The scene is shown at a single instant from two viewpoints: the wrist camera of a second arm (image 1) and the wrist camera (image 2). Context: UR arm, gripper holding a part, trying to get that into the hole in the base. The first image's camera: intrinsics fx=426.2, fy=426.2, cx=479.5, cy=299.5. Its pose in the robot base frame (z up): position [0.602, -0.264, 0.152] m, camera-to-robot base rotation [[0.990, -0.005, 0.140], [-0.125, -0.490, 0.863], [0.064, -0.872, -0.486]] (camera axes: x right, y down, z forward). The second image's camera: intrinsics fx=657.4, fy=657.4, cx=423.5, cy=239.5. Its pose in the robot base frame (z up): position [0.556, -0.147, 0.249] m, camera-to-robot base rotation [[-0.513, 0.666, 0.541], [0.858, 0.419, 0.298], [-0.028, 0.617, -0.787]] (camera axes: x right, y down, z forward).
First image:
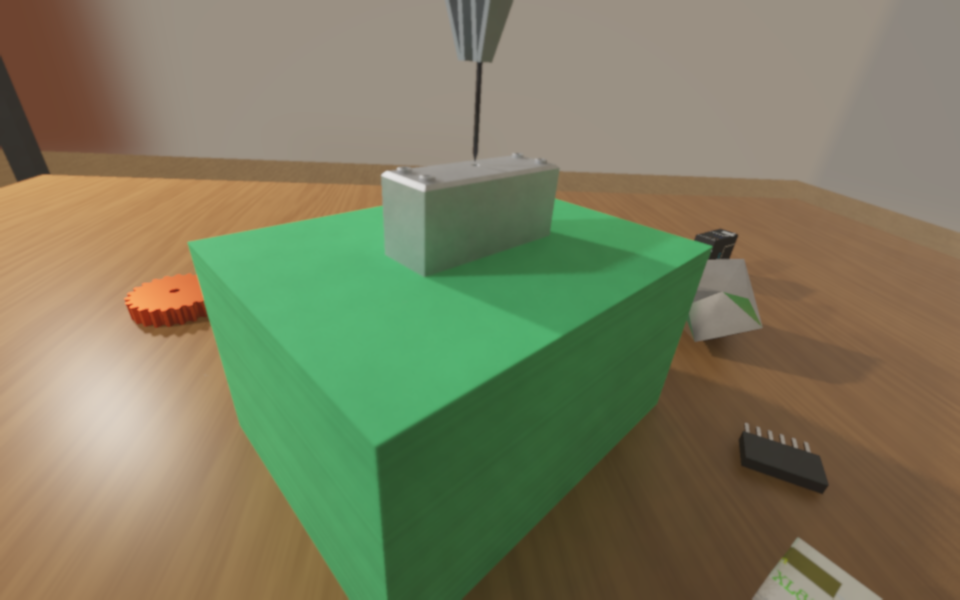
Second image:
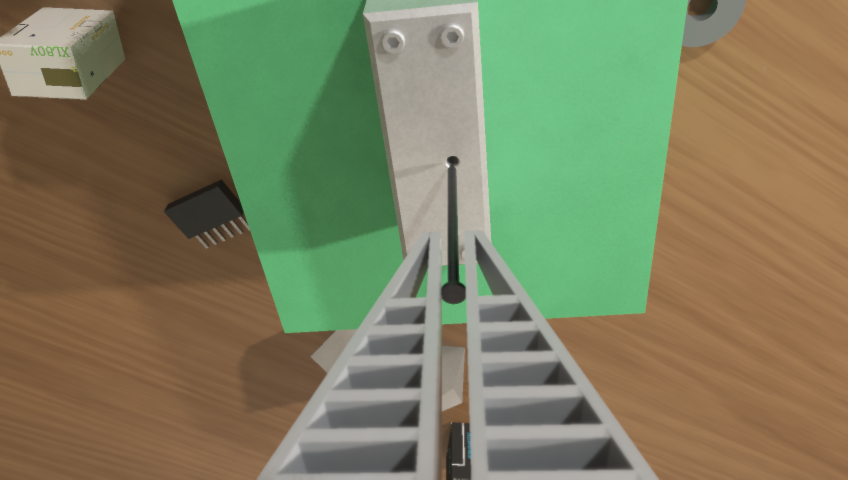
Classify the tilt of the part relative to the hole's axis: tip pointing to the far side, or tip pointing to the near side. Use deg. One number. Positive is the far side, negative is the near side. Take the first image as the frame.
0
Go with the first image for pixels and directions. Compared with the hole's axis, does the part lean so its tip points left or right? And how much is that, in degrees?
1° right
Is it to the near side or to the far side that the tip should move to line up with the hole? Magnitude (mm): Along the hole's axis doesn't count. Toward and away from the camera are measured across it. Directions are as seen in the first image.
0.3 mm to the far side
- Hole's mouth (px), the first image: [475, 165]
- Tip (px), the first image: [474, 161]
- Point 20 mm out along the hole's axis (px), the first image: [478, 105]
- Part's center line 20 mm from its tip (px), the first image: [477, 101]
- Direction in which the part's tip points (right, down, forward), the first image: [-0.06, 0.87, 0.49]
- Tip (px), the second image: [451, 163]
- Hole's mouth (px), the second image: [452, 161]
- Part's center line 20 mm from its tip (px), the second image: [452, 214]
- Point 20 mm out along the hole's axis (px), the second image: [453, 213]
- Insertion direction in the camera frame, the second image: [0.03, -0.62, 0.79]
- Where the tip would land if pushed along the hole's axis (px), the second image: [451, 160]
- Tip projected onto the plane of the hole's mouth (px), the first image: [474, 165]
